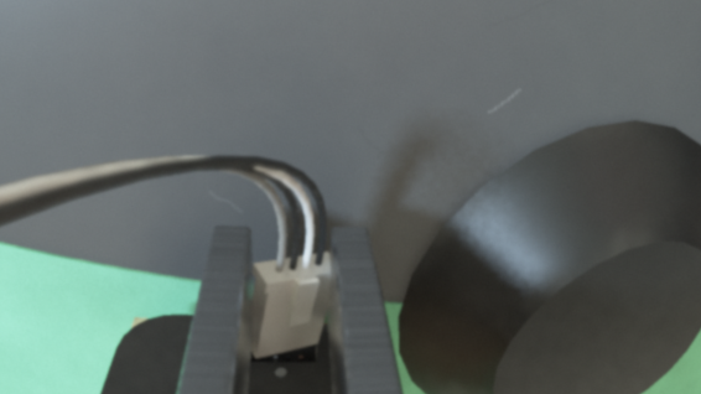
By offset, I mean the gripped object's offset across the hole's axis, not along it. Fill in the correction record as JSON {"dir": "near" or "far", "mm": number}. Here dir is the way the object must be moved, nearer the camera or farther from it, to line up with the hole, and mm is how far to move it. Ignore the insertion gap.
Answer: {"dir": "far", "mm": 1.2}
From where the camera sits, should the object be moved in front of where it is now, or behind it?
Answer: behind
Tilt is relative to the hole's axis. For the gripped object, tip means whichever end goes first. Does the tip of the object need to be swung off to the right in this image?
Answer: Yes.
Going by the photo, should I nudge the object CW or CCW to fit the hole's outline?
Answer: Nudge it 27° CW.
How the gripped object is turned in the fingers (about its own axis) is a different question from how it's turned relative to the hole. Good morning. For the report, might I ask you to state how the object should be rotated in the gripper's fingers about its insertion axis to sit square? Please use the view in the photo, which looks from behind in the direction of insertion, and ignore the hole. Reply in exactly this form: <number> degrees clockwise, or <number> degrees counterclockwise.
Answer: 27 degrees clockwise
